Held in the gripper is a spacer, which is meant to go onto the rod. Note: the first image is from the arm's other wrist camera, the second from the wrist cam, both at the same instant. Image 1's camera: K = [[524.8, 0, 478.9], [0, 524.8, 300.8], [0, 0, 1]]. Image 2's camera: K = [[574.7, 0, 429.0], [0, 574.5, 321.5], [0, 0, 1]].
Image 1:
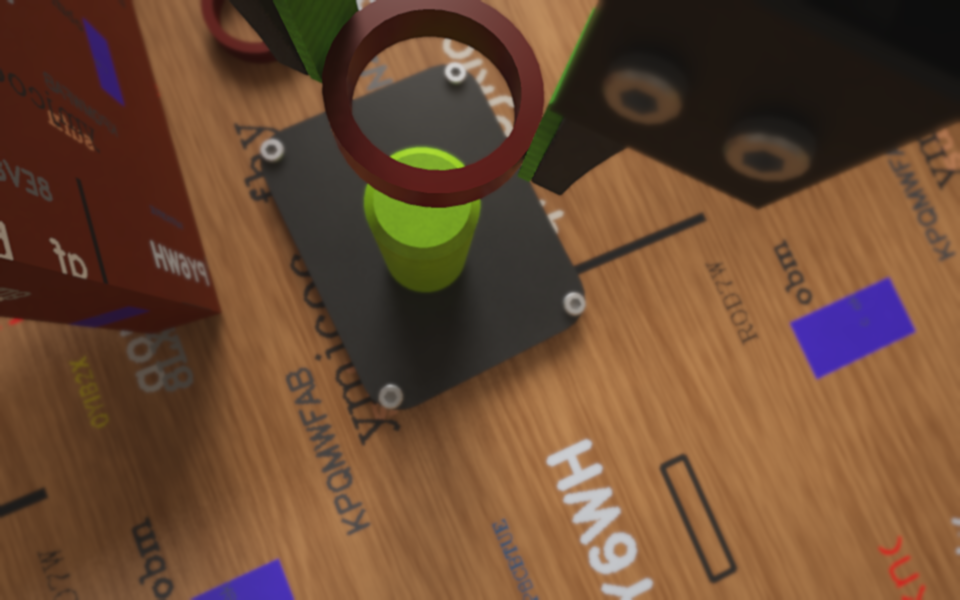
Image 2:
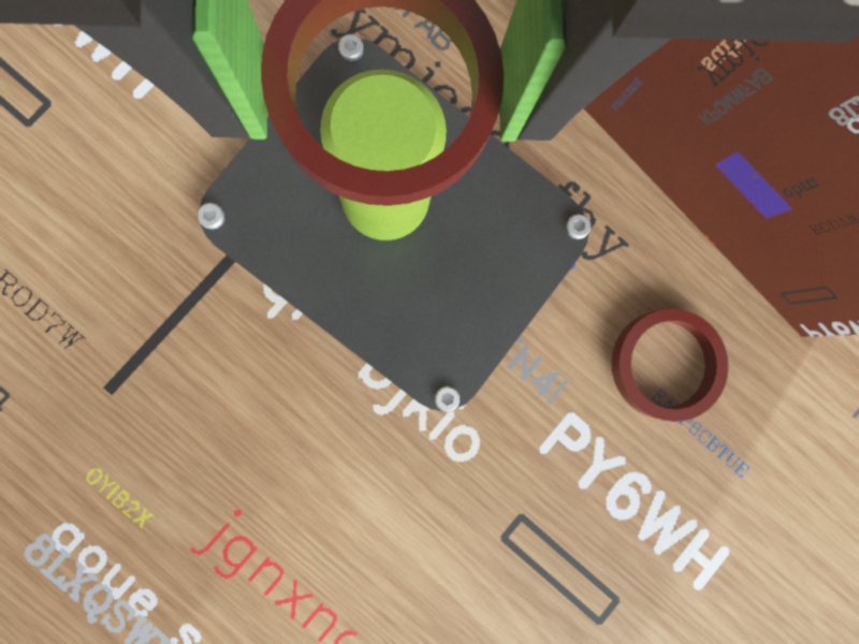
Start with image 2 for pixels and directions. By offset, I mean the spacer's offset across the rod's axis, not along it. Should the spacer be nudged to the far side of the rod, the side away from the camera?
Yes
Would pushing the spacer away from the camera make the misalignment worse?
No
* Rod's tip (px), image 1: (422, 199)
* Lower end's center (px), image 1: (434, 110)
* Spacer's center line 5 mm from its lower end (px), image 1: (435, 91)
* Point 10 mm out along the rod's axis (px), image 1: (421, 181)
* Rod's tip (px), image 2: (383, 126)
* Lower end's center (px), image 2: (384, 94)
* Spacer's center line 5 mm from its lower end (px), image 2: (384, 78)
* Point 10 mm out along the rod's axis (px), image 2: (383, 102)
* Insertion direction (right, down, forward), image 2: [-0.07, 0.05, 1.00]
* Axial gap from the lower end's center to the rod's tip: 2.54 cm
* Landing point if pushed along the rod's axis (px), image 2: (385, 157)
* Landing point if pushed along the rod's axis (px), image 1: (434, 173)
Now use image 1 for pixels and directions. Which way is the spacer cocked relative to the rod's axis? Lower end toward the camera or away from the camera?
Toward
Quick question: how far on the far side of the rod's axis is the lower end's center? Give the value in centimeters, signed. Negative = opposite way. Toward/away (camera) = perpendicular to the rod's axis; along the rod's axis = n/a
+0.53
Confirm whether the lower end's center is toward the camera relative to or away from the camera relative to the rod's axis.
Away
